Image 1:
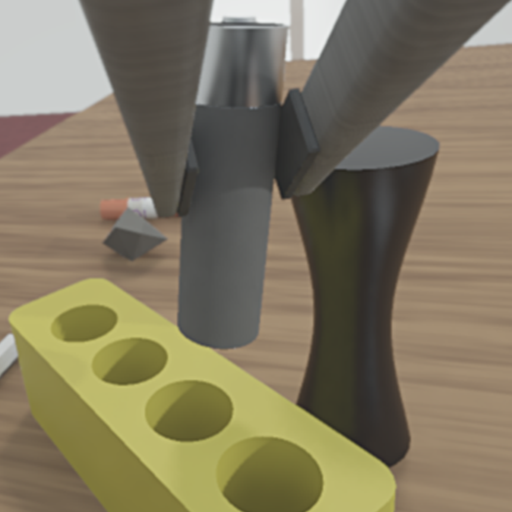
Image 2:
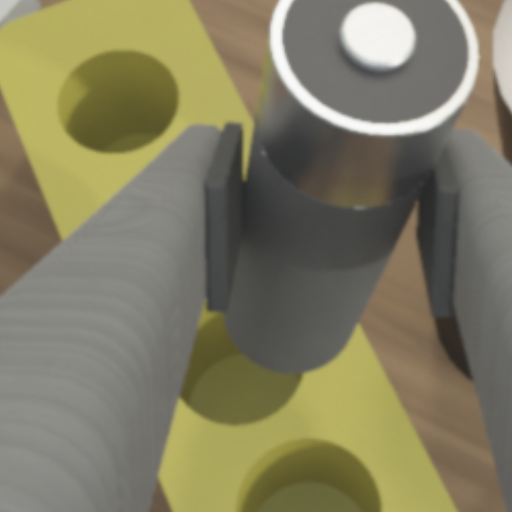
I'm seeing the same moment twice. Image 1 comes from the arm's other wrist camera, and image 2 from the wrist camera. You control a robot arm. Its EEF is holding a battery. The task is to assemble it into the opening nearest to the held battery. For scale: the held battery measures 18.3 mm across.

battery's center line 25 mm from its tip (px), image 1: (224, 224)
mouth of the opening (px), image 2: (237, 357)
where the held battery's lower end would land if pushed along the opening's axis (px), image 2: (292, 359)
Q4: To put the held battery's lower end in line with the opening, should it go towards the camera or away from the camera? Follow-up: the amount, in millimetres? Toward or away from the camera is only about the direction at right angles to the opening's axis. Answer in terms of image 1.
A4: 1.4 mm towards
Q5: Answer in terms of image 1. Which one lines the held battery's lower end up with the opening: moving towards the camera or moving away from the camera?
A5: towards
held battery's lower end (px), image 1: (217, 327)
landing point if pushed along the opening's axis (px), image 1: (223, 402)
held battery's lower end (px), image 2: (289, 310)
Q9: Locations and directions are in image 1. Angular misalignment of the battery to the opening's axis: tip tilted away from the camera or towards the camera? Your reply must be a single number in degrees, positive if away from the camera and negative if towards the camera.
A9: -2
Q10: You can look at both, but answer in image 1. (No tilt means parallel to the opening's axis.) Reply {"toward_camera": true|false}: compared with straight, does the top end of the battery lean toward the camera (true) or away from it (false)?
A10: {"toward_camera": false}
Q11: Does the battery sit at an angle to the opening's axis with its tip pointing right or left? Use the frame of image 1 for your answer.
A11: left
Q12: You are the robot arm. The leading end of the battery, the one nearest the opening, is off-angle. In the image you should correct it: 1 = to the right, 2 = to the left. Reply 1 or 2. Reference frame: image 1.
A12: 1
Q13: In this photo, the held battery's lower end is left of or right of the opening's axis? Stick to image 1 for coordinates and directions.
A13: right
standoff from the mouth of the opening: 21.3 mm
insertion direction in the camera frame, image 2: [0.00, 0.47, 0.88]
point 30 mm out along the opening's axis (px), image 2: (223, 284)
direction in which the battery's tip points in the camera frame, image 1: [0.00, 0.93, 0.36]
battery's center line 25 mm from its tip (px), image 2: (314, 234)
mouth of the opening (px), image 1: (188, 408)
